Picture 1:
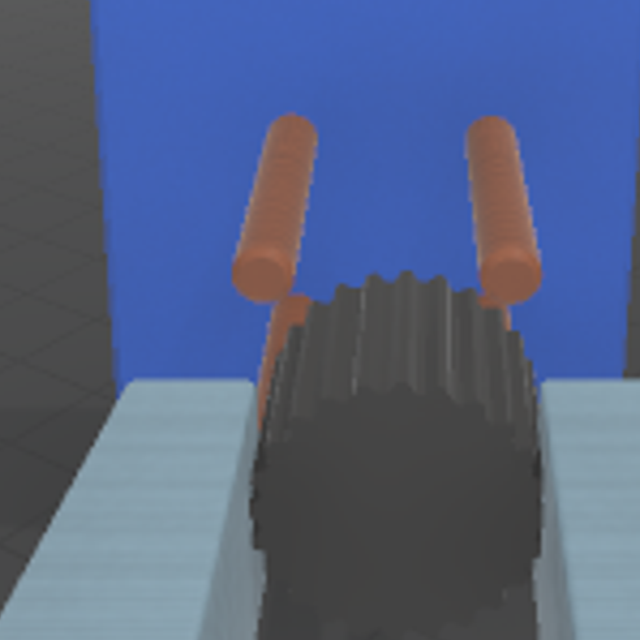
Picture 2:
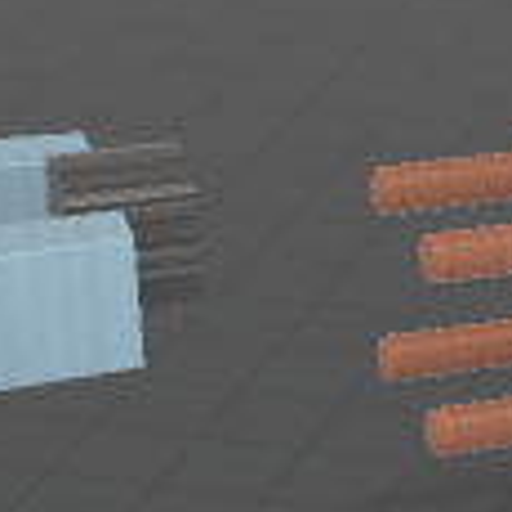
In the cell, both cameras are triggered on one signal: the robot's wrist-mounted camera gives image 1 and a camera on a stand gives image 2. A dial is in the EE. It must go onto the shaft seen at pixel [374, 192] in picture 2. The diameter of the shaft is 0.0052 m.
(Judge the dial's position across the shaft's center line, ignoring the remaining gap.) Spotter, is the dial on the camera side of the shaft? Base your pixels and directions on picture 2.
Yes

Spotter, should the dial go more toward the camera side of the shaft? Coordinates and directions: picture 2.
No

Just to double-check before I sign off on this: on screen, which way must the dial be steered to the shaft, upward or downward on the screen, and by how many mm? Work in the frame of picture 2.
Upward, 0.8 mm
